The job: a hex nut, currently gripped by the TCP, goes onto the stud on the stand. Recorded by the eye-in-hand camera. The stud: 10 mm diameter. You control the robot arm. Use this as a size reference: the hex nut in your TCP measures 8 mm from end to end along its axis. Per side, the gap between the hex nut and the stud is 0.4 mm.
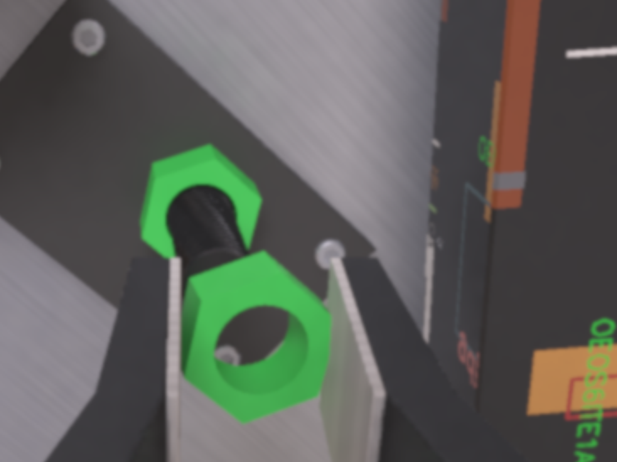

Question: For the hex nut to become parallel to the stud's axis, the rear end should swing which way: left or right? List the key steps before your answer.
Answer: Leading end at (245, 324)
10 mm back along its center line: (264, 355)
If it were straight, that would be at (256, 361)
The difference has a component of 9.4 px right
At about 9.06 px/mm, that's 9.4 / 9.06 = 1.0 mm
Its rear end leans asin(1.0 / 10) = 6° that way, so its leading end points left
Final answer: left
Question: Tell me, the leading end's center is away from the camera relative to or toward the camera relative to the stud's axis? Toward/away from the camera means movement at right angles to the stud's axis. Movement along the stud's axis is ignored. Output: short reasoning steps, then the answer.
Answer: Leading end at (245, 324), stud at (218, 285)
Gap along the axis ≈ 7.4 mm
Pushed straight on, it lands at (238, 299)
Its miss has a component of 18.7 px away from the camera
Scale that way ≈ 7.3 px/mm
Offset = 18.7 / 7.3 = 2.6 mm
Final answer: away
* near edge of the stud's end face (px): (209, 251)
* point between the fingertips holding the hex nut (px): (252, 335)
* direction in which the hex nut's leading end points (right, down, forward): [-0.16, -0.37, 0.92]
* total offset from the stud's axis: 3.2 mm
